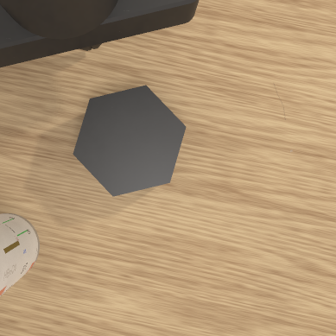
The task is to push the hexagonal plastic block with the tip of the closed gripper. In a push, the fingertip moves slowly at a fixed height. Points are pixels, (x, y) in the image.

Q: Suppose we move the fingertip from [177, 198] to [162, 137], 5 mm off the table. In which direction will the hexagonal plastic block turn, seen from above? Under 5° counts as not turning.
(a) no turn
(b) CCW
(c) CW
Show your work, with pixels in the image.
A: In the image, it goes mostly up.
The center of mass is at [130, 142].
The push's line passes right of the center of mass.
Pushing up, right of the center of mass, turns it counterclockwise.
Answer: b
